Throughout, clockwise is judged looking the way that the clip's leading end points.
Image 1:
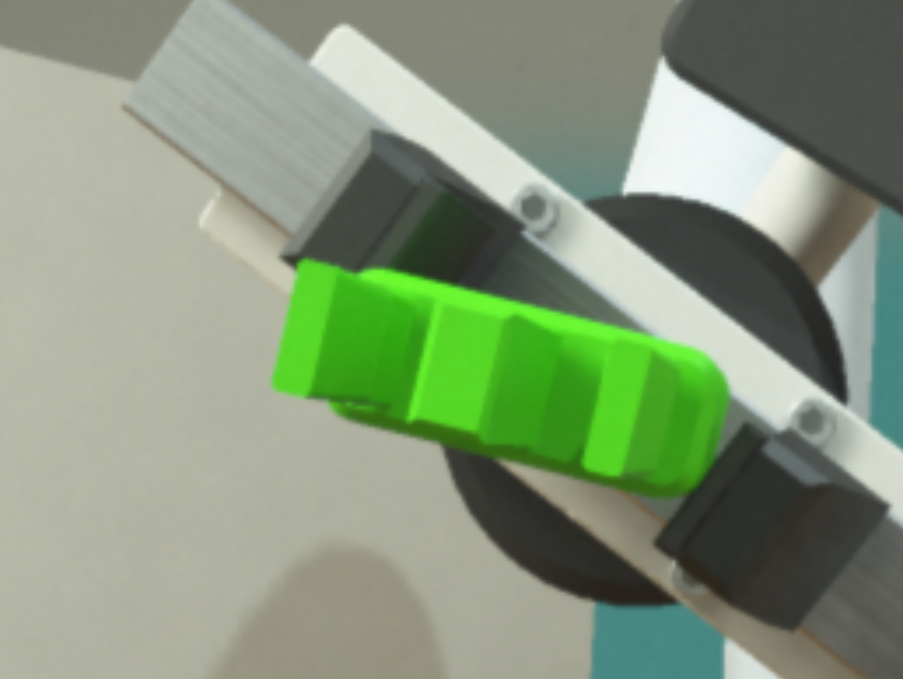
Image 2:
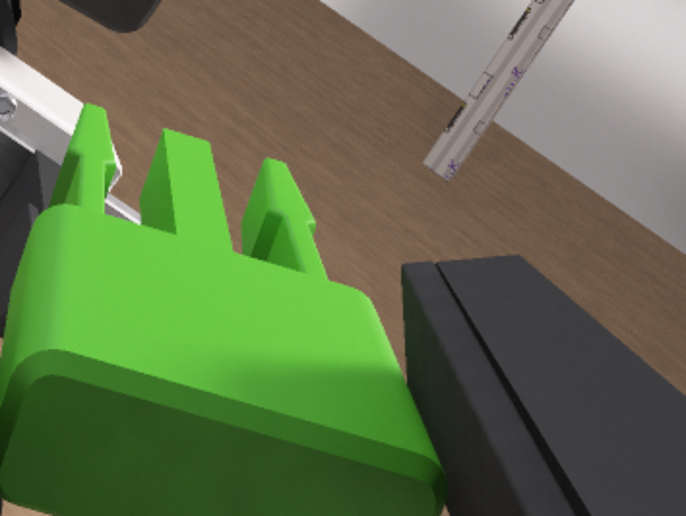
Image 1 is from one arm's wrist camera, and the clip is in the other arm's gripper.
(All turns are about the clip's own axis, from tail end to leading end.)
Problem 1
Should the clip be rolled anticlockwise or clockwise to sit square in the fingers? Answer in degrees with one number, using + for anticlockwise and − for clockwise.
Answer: 23
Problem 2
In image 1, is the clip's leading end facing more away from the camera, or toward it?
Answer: Toward
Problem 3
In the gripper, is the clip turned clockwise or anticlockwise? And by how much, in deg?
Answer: Clockwise, 23°
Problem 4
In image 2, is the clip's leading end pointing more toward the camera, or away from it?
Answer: Away
